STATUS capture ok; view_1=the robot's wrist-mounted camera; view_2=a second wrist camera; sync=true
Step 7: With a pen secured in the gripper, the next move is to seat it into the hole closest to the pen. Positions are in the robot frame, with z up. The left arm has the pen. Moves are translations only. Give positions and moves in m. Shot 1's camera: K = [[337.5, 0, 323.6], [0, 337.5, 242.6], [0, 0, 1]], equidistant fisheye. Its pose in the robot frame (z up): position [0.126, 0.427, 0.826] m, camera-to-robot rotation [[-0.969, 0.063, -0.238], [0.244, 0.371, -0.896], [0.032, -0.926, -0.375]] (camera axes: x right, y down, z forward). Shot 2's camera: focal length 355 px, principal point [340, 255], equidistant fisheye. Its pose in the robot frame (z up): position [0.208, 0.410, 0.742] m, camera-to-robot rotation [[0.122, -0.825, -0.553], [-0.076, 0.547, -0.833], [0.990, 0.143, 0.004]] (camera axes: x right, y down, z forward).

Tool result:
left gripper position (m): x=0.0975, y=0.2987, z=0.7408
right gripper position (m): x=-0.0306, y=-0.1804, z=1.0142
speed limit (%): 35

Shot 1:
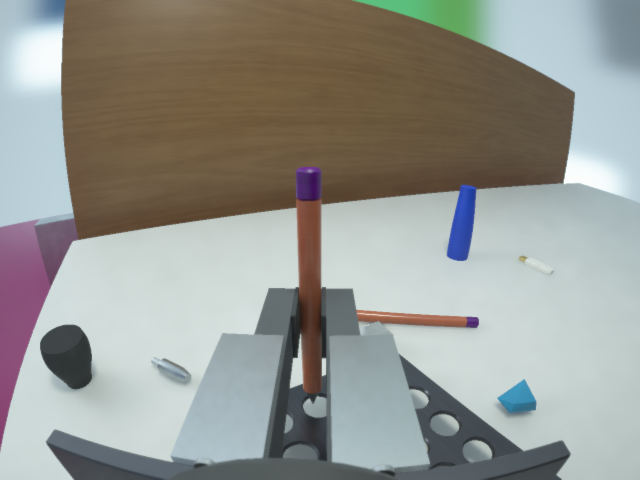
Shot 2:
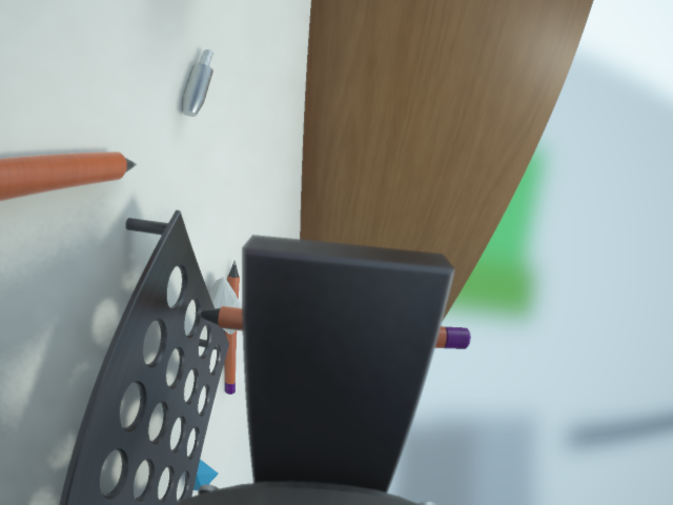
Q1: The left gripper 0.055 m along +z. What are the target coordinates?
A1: x=0.0975, y=0.2987, z=0.7958
